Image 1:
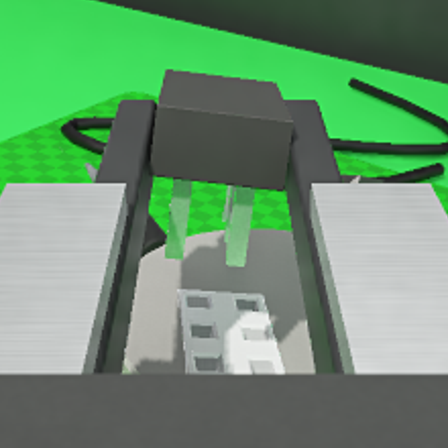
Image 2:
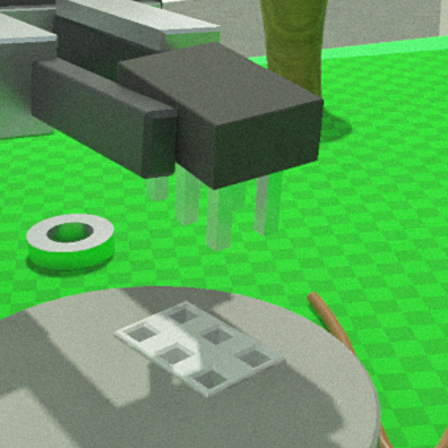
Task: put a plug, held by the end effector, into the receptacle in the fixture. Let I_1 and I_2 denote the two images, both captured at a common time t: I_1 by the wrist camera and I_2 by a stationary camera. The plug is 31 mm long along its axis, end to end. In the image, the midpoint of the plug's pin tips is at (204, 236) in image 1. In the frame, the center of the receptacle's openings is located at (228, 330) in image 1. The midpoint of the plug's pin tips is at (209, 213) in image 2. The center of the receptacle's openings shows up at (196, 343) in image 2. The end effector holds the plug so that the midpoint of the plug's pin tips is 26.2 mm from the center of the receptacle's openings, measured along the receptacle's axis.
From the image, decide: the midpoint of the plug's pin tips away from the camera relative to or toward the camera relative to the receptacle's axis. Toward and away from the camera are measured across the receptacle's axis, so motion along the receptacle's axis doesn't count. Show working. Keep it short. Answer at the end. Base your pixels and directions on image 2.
Image 2: bottom at (209, 213), receptacle at (196, 343)
Image 1: bottom at (204, 236), receptacle at (228, 330)
Let g be the gap along the axis, d the offset away from image 2's camera, and s the offset to the right in image 2
s ≈ 4.1 mm
In image 2 it looks 27.9 mm out along the axis: 0.85 g + 0.52 d - 0.01 s = 27.9
In image 1 it looks 17.8 mm out along the axis: 0.84 g - 0.49 d + 0.24 s = 17.8
Solving: g = 26.3 mm, d = 10.8 mm
So: Away

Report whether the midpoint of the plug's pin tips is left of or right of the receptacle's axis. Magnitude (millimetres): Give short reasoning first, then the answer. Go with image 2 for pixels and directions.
Bottom at (209, 213), receptacle at (196, 343)
Gap along the axis ≈ 26.2 mm
Pushed straight in, it lands at (214, 318)
Its miss has a component of 18.4 px right
Scale that way ≈ 4.52 px/mm
Offset = 18.4 / 4.52 = 4.1 mm
So: Right, 4.1 mm

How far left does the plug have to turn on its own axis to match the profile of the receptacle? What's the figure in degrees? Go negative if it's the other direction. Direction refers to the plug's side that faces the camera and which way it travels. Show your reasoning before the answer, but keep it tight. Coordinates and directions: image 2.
Across its bottom, its midline runs from (179, 222) to (239, 204)
Matched to the receptacle, that would run from (181, 223) to (237, 202)
So it's rolled about 6° left
So: -6

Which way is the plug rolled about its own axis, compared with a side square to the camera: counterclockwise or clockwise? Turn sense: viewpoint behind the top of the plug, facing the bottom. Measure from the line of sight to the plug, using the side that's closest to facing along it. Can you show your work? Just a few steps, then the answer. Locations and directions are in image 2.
Across its bottom, its midline runs from (179, 222) to (239, 204)
Square to the camera, that would run from (173, 211) to (246, 214)
So it's rolled about 35° counterclockwise
So: Counterclockwise

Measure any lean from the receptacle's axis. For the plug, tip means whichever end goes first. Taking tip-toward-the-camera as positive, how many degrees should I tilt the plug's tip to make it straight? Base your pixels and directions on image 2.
5 degrees

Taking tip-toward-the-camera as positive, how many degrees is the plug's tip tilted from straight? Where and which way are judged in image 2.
-5 degrees

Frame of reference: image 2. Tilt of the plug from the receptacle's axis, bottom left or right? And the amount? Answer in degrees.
Left, 4°
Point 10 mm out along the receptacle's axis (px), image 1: (235, 292)
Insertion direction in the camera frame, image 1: [-0.14, 0.94, 0.31]
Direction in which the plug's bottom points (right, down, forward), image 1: [-0.13, 0.97, 0.20]
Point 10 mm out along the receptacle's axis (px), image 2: (194, 303)
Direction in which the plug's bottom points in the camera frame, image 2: [0.01, 0.86, 0.50]
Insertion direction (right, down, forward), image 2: [0.08, 0.90, 0.42]
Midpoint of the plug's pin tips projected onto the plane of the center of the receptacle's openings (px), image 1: (187, 343)

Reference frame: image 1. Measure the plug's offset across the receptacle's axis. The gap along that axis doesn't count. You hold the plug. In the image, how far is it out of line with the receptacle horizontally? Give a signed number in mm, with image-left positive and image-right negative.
+8.5 mm
